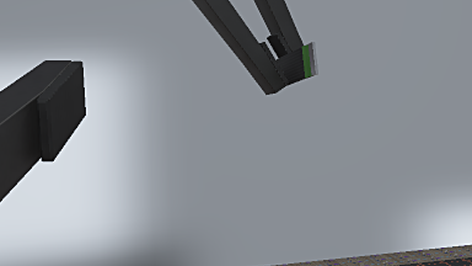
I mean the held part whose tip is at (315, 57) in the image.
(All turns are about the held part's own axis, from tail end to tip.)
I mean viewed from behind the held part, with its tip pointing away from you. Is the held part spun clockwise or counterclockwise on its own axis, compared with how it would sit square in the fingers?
counterclockwise
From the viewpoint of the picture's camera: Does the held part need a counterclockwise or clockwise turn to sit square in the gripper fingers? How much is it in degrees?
counterclockwise, 29 degrees
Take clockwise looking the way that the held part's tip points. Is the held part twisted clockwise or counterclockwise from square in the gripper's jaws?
counterclockwise
